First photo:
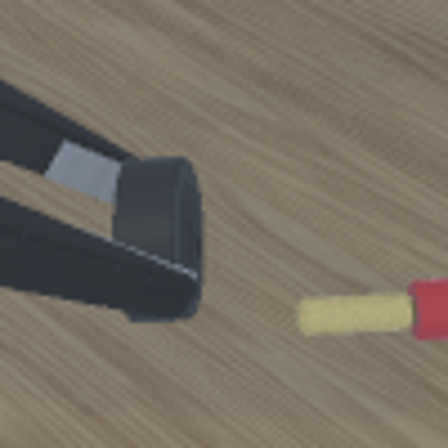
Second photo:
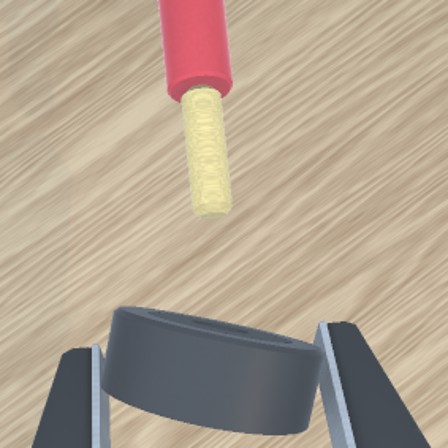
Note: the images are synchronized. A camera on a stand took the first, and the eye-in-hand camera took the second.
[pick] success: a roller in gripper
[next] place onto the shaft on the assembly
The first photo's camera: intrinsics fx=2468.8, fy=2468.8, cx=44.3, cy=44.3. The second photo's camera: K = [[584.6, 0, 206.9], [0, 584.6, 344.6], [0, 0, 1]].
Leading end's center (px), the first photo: (189, 238)
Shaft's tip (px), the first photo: (297, 317)
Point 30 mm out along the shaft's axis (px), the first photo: (165, 324)
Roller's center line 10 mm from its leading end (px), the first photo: (145, 239)
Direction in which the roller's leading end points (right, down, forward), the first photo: [0.97, -0.04, -0.25]
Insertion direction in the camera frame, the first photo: [1.00, -0.04, 0.08]
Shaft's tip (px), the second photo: (213, 215)
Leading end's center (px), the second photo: (220, 326)
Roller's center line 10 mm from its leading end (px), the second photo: (208, 383)
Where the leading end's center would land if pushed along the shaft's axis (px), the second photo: (205, 184)
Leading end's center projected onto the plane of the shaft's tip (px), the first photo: (299, 233)

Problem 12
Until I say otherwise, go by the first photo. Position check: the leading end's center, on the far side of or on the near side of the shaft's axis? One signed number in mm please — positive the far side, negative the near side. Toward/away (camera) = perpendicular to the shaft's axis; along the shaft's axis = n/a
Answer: -9.6

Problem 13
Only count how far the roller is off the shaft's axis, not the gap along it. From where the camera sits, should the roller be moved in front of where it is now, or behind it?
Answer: behind

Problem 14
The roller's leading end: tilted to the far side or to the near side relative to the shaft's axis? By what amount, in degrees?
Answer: Near side, 19 degrees

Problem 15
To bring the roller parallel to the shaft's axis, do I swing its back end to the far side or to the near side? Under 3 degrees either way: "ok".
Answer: Near side
